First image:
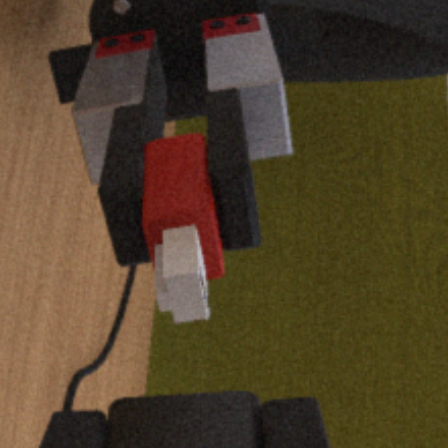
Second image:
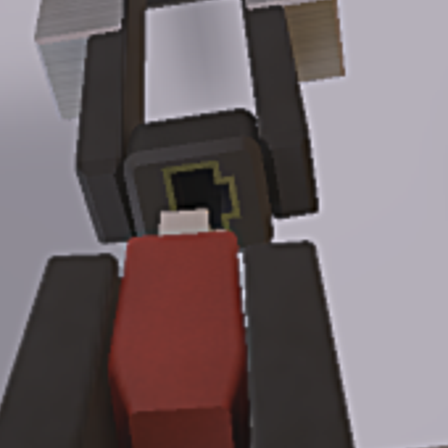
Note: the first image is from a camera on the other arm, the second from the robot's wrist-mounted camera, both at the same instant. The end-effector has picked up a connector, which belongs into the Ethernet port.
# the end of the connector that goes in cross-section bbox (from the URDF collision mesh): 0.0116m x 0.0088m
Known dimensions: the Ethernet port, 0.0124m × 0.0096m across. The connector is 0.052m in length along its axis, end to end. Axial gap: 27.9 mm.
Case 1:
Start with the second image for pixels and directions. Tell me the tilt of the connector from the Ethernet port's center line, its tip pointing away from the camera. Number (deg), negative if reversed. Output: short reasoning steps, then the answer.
Tip at (187,247)
30 mm back along its center line: (186,350)
If it were straight, that would be at (180,361)
The difference has a component of 10.6 px toward the camera
At about 7.0 px/mm, that's 10.6 / 7.0 = 1.5 mm
Its back end leans asin(1.5 / 30) = 3° that way, so its tip points away from the camera
Final answer: 3
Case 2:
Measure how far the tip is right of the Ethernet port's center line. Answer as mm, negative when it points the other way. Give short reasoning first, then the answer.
Tip at (187,247), Ethernet port at (197,202)
Gap along the axis ≈ 27.9 mm
Pushed straight in, it lands at (192,172)
Its miss has a component of 6.4 px left
Scale that way ≈ 5.88 px/mm
Offset = 6.4 / 5.88 = 1.1 mm
Final answer: -1.1
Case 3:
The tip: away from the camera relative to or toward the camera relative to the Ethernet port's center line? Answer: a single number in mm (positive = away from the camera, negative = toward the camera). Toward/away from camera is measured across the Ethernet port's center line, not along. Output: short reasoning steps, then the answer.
The second image: tip at (187,247), Ethernet port at (197,202)
The first image: tip at (186,298), Ethernet port at (189,430)
Let g be the gap along the axis, d the offset away from the second image's camera, and s the offset to the right in the second image
s ≈ -1.1 mm
In the second image it looks 6.6 mm out along the axis: 0.42 g + 0.91 d + 0.01 s = 6.6
In the first image it looks 24.3 mm out along the axis: 0.73 g - 0.65 d - 0.21 s = 24.3
Solving: g = 28.0 mm, d = -5.6 mm
Final answer: -5.6
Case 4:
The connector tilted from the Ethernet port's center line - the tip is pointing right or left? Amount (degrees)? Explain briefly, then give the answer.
Tip at (187,247)
30 mm back along its center line: (186,350)
If it were straight, that would be at (180,361)
The difference has a component of 4.5 px right
At about 8.56 px/mm, that's 4.5 / 8.56 = 0.5 mm
Its back end leans asin(0.5 / 30) = 1° that way, so its tip points left
Final answer: Left, 1 degree
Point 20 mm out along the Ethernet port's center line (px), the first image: (189,349)
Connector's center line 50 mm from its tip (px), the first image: (180,161)
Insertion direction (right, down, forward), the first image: [-0.01, 0.53, -0.85]
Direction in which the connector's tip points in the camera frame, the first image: [0.02, 0.57, -0.82]
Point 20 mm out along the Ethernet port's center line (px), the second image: (194,256)
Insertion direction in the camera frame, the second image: [0.01, -0.20, 0.98]
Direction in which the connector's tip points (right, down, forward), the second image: [-0.01, -0.15, 0.99]
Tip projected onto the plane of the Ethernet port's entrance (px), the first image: (185,406)
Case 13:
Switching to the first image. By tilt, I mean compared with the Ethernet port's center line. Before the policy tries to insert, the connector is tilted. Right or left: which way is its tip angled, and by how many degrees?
Right, 2 degrees
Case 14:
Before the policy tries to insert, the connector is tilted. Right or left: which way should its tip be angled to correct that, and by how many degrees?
Left, 2 degrees
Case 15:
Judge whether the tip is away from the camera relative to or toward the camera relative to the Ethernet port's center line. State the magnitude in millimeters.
Toward, 5.6 mm
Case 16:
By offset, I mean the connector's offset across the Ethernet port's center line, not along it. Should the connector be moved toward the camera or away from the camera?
away from the camera
